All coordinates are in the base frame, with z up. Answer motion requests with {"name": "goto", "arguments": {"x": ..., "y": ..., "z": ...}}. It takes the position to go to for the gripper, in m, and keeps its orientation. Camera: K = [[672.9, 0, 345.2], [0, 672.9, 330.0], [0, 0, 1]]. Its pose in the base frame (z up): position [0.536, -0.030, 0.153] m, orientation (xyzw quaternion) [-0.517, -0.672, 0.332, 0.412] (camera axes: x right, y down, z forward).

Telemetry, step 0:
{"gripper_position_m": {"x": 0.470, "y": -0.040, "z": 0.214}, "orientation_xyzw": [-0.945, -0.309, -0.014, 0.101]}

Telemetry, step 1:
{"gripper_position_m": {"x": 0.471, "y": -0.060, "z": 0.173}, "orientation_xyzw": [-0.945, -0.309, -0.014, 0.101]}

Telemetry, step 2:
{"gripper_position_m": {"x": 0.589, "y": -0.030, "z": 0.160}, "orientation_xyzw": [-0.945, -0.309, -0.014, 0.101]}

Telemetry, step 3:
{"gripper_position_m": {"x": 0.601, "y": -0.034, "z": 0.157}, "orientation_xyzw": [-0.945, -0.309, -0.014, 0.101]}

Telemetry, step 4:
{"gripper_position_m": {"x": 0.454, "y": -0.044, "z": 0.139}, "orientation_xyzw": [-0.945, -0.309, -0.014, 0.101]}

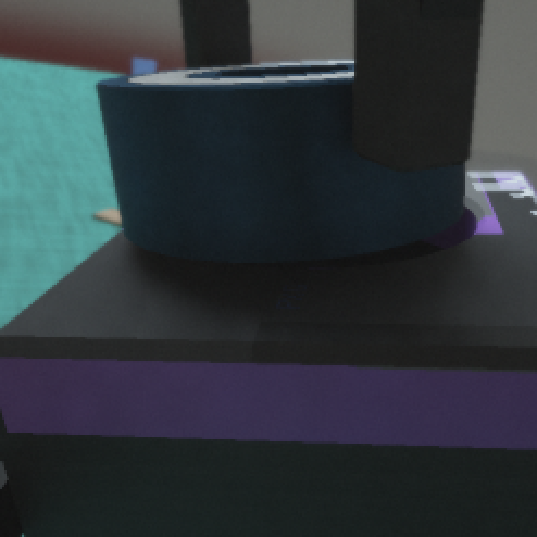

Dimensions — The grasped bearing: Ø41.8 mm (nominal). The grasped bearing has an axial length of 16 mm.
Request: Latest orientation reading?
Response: [-0.945, -0.309, -0.014, 0.101]
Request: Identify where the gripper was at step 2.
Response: {"x": 0.589, "y": -0.030, "z": 0.160}
